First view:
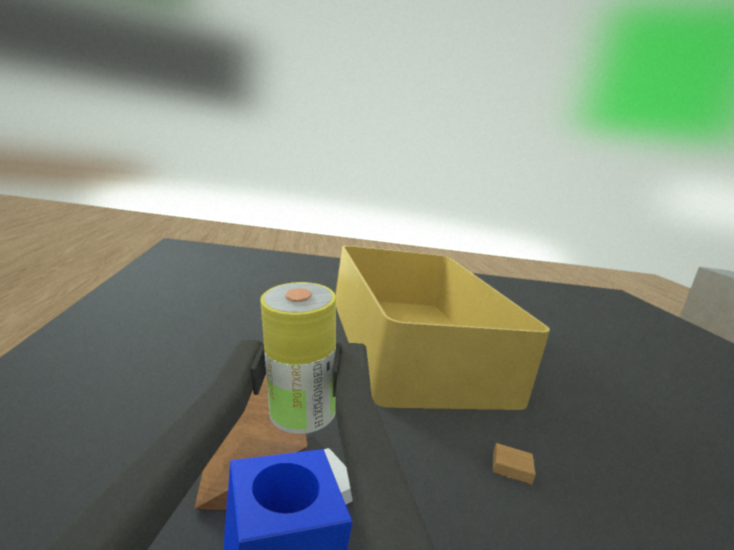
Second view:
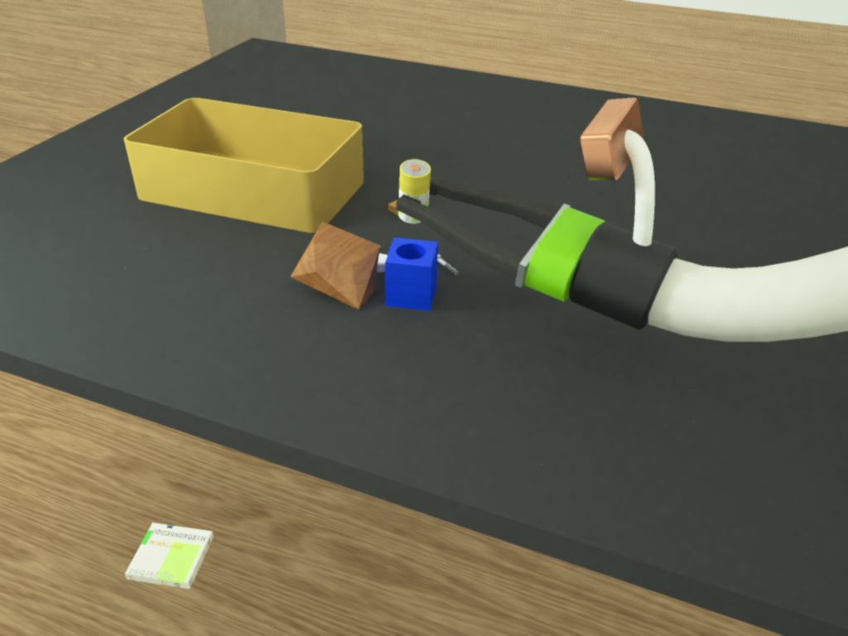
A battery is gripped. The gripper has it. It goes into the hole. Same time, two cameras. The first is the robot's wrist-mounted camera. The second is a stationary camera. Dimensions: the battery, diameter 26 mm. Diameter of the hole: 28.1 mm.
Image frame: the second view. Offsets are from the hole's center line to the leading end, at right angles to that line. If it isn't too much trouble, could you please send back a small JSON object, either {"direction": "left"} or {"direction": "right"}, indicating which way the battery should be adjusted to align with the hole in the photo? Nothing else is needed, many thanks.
{"direction": "left"}
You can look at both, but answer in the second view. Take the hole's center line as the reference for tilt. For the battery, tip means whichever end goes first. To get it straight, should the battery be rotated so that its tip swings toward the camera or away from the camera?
Toward the camera
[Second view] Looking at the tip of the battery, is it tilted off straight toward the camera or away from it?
Away
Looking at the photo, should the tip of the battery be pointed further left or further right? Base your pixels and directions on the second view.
It should be pointed further right.
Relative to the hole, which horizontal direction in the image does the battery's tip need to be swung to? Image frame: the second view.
Right
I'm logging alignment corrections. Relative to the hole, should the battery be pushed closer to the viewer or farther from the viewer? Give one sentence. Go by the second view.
It should be pushed closer to the viewer.
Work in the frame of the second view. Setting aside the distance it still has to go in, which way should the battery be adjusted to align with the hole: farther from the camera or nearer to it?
Nearer
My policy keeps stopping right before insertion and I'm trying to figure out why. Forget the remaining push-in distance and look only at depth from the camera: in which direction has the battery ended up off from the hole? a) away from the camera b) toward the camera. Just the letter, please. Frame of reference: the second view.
a
